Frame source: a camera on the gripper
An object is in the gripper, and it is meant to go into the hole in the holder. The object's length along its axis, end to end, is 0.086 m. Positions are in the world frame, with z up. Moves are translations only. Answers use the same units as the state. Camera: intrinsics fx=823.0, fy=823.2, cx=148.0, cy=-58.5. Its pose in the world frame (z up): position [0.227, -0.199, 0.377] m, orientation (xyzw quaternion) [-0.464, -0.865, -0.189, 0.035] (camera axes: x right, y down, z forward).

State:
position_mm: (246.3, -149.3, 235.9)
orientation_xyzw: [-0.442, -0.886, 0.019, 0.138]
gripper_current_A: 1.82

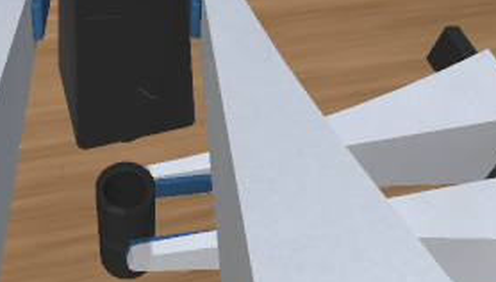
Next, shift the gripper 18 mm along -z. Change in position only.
(0.0, 0.0, -18.0)
